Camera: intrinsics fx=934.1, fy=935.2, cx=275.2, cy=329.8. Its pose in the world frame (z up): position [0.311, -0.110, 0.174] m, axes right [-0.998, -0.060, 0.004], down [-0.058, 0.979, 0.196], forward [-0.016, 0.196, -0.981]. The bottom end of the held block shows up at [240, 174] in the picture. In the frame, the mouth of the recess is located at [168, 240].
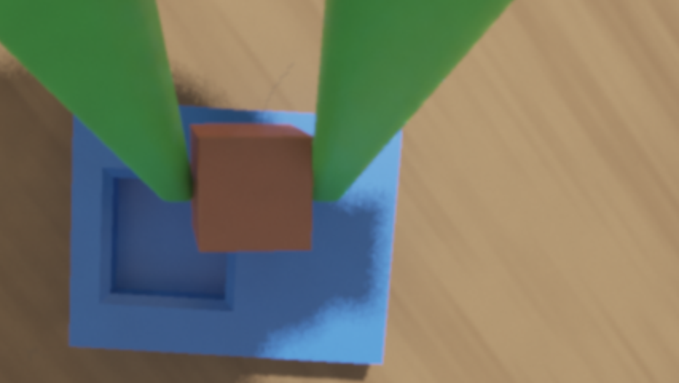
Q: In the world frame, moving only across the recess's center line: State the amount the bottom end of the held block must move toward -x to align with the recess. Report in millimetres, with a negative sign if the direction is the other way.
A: -14.4

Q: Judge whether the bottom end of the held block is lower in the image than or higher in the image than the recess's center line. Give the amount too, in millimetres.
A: Higher, 13.8 mm

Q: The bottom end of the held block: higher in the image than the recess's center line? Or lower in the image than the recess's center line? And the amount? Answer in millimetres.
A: Higher, 13.8 mm

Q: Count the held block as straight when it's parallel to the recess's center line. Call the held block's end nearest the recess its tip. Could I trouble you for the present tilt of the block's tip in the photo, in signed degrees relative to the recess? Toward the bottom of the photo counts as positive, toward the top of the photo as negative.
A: -5°

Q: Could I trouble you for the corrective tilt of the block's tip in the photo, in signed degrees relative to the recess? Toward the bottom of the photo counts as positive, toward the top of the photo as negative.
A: +5°

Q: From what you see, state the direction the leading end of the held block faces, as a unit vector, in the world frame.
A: [0.13, -0.09, -0.99]

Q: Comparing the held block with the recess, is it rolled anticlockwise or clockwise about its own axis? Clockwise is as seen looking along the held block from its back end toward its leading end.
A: Anticlockwise

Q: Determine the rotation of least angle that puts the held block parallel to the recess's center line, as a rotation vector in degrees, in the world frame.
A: [5, 8, 0]
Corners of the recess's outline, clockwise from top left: [111, 177], [230, 184], [224, 301], [108, 295]
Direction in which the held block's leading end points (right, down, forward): [-0.13, -0.29, 0.95]
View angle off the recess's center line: 9°
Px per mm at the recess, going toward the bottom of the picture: 4.8
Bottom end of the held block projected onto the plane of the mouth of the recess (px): [241, 173]
